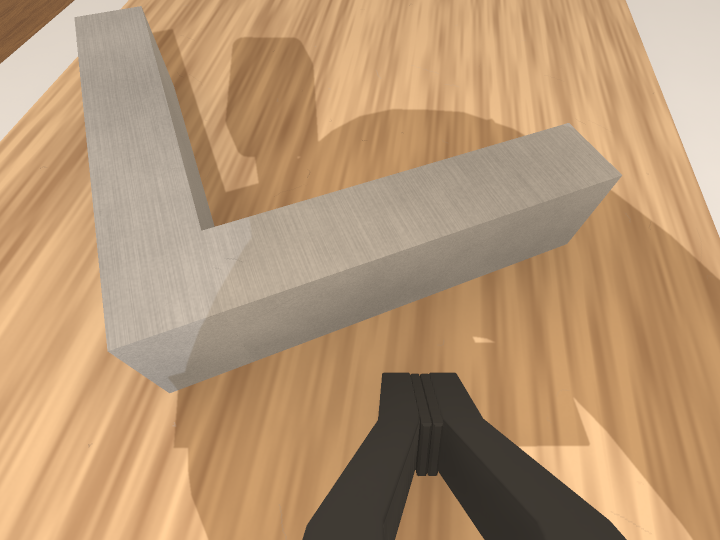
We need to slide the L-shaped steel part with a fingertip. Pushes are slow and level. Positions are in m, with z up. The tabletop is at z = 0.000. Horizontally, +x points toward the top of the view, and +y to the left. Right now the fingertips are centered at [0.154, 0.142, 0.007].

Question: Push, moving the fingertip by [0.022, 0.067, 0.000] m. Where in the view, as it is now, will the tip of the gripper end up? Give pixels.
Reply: [176, 315]

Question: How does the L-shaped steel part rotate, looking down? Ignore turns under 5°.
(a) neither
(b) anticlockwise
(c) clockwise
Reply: c
